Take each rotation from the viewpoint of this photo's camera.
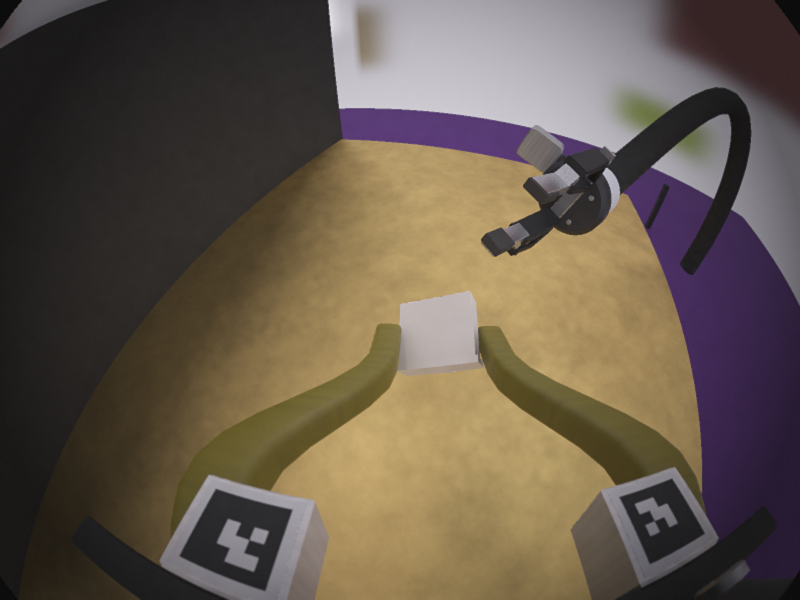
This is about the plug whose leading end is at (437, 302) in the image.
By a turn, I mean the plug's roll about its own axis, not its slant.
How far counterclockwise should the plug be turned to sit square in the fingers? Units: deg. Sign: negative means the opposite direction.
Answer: -24

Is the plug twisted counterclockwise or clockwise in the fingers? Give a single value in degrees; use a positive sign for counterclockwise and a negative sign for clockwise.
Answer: 24
